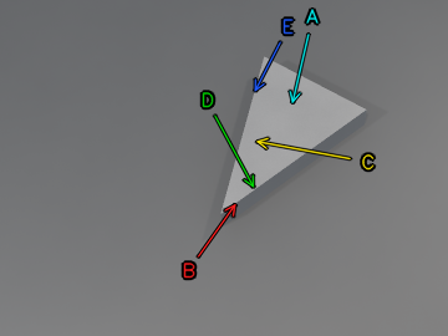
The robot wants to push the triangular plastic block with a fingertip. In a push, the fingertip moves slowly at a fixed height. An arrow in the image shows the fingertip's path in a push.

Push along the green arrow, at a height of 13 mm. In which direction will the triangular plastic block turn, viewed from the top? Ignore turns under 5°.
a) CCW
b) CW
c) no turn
a
